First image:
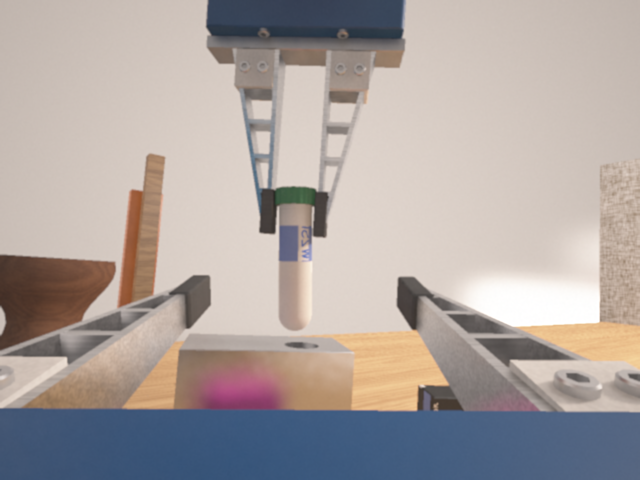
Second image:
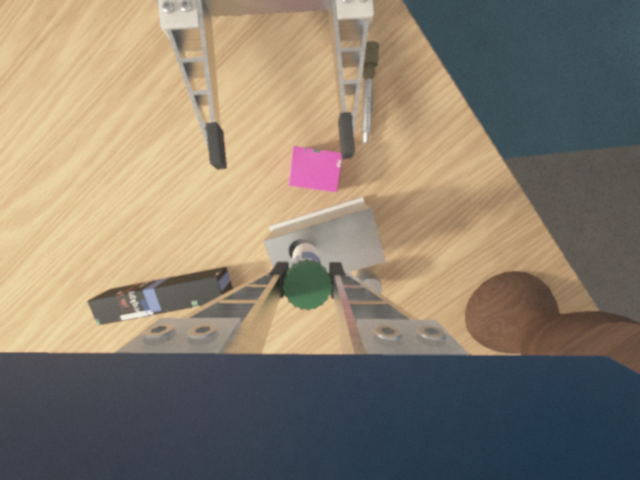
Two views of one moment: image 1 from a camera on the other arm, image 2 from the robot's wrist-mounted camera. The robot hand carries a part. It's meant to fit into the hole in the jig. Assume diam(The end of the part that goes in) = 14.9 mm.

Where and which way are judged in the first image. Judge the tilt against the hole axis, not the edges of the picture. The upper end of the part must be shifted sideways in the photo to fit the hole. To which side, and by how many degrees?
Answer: Right, 3.4°
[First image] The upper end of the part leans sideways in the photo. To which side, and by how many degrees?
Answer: Left, 3.4°
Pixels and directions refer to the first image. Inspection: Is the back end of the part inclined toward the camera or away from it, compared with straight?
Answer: The back end is inclined 4.0° toward the camera.
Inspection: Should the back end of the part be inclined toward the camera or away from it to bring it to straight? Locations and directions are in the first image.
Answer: The back end should be inclined 4.0° away from the camera.
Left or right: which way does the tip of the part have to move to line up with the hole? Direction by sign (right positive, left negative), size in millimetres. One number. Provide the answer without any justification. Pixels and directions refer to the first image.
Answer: 3.5
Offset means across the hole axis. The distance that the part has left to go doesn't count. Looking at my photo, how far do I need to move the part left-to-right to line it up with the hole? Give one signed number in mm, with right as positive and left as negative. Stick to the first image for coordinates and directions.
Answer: +3.5 mm
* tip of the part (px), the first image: (294, 330)
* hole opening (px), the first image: (301, 345)
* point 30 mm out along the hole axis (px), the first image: (305, 278)
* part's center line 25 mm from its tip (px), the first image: (295, 275)
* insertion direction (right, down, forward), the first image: [-0.06, 0.99, -0.08]
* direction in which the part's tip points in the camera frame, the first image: [-0.01, 1.00, -0.01]
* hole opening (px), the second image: (300, 251)
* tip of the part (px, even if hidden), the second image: (305, 253)
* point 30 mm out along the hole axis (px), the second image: (297, 266)
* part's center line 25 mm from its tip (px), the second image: (306, 262)
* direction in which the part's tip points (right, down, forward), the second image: [-0.07, -0.15, 0.99]
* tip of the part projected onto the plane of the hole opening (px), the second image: (306, 250)
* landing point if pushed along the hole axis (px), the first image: (293, 344)
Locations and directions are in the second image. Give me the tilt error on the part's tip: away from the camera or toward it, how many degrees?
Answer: Away from the camera, 4.8°
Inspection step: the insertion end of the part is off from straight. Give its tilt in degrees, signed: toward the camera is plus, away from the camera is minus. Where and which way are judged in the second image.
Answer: -4.8°
